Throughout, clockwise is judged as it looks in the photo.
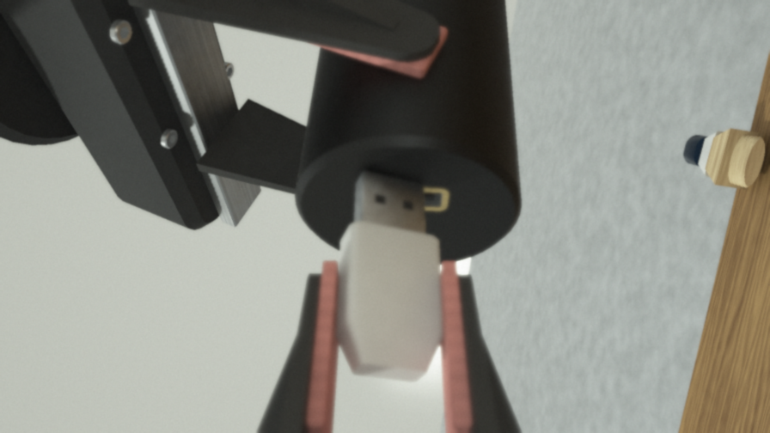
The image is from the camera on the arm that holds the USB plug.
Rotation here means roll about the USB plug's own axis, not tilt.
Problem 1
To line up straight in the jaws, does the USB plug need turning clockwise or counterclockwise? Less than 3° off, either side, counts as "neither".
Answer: Counterclockwise
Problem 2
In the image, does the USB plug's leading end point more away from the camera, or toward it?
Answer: Away
